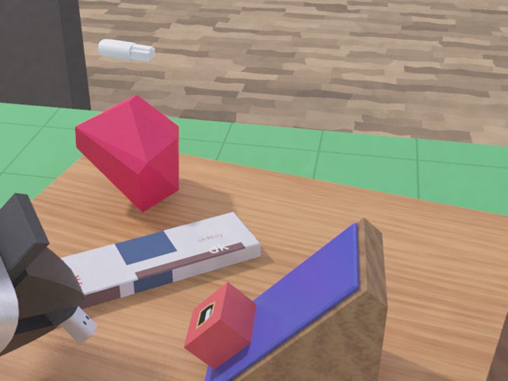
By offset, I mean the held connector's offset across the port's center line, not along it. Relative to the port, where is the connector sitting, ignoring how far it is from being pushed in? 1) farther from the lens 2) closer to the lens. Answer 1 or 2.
1

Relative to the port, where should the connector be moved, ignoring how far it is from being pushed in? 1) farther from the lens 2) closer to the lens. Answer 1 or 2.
2

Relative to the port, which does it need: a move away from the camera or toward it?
toward

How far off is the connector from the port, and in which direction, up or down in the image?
32.3 mm down

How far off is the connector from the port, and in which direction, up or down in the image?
32.3 mm down

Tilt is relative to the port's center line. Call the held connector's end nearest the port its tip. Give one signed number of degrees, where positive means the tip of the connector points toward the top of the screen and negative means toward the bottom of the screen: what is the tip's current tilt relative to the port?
-10

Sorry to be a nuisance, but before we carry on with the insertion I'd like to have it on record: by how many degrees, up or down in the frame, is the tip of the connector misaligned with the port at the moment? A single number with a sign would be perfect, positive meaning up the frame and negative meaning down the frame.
-10°

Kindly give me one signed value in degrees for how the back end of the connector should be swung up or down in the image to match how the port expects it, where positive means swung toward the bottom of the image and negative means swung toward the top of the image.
+10°
